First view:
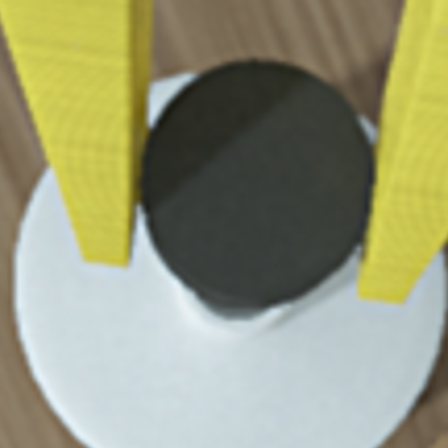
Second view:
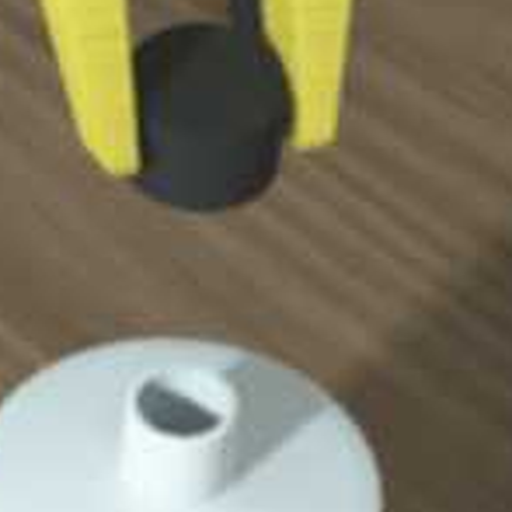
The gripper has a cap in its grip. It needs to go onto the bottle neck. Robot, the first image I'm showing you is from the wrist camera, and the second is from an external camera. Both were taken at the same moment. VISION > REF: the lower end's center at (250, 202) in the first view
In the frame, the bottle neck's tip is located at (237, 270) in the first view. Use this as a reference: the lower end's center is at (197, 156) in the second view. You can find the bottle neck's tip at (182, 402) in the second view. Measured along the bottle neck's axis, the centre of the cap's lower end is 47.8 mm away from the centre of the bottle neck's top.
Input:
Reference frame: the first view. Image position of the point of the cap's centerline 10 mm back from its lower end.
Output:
(257, 187)

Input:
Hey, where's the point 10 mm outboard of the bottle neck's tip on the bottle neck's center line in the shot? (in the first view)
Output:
(240, 258)

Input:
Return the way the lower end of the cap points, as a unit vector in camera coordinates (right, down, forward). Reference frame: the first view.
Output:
[-0.10, -0.11, 0.99]

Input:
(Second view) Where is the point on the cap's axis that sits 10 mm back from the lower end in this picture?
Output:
(205, 101)

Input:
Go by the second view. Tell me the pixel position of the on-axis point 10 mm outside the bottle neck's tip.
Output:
(186, 354)

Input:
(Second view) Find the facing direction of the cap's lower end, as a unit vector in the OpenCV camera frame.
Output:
[-0.04, 0.67, 0.74]

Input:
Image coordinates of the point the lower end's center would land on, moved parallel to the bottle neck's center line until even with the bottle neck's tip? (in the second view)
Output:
(178, 402)

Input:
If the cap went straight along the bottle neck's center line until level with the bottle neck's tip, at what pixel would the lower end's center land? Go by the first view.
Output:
(234, 269)

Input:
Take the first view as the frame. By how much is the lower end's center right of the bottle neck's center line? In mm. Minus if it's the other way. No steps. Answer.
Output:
-0.5

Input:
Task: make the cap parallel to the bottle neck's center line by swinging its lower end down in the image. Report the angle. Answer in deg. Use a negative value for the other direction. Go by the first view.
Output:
3

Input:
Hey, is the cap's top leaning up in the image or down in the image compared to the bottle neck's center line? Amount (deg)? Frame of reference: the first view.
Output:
down, 3°

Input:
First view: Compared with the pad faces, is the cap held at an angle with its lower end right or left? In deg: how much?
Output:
left, 2°

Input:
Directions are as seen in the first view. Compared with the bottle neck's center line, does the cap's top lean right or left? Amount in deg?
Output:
right, 1°

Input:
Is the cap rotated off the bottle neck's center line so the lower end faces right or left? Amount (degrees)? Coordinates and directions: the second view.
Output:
left, 2°
